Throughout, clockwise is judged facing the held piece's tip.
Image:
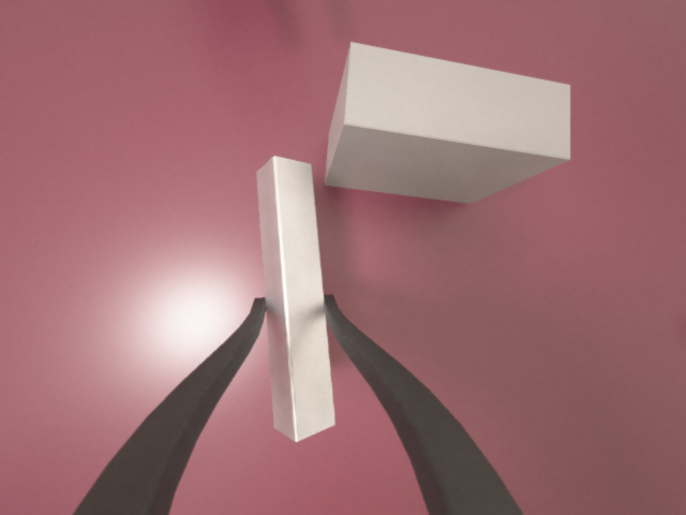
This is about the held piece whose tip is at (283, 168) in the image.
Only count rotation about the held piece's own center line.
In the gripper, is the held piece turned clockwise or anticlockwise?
anticlockwise
